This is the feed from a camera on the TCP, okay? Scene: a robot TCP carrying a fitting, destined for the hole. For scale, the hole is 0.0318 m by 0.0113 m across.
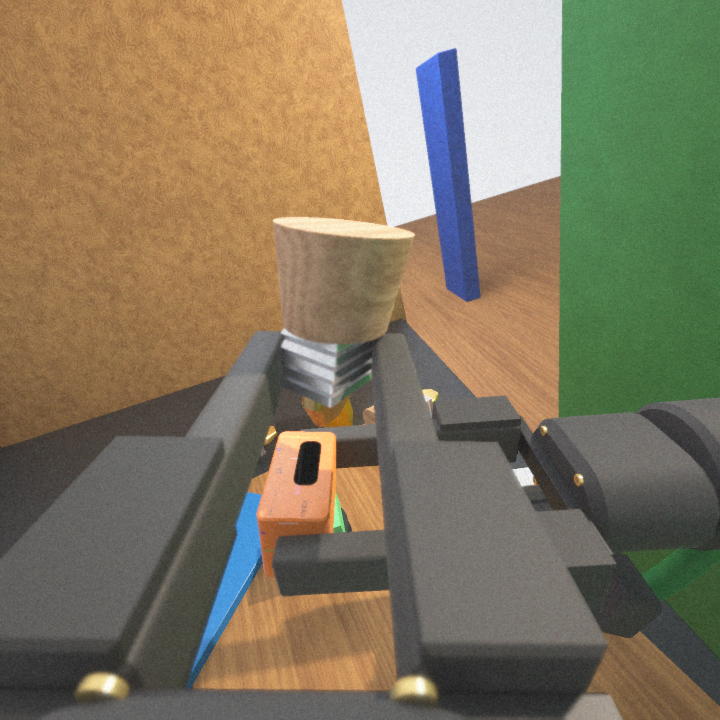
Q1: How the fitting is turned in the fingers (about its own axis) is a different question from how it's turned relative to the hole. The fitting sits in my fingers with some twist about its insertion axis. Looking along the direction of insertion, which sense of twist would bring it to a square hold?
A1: Counterclockwise

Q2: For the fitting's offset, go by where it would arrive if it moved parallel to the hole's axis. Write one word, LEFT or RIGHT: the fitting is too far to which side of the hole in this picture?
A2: RIGHT

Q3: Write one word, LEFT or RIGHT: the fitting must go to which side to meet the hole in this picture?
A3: LEFT

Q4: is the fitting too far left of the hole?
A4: no

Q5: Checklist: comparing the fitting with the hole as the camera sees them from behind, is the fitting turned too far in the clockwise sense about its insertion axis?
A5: Yes

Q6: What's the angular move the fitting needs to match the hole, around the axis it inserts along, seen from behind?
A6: 31 degrees counterclockwise

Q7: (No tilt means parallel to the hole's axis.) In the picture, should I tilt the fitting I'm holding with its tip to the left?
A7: No
